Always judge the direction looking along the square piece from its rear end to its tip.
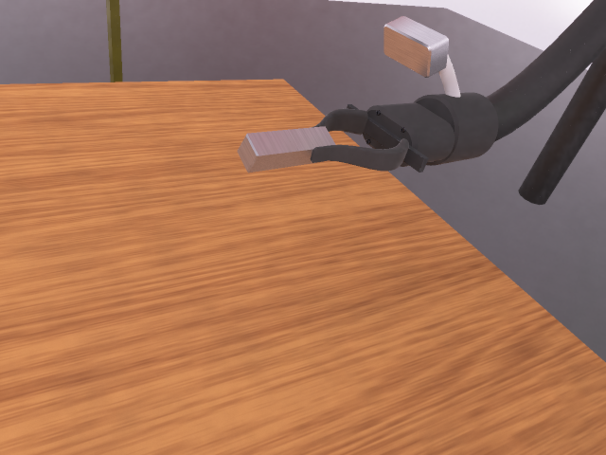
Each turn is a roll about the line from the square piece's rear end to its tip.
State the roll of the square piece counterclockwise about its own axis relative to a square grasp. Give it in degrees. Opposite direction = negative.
23
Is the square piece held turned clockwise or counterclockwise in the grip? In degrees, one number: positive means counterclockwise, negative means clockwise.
23
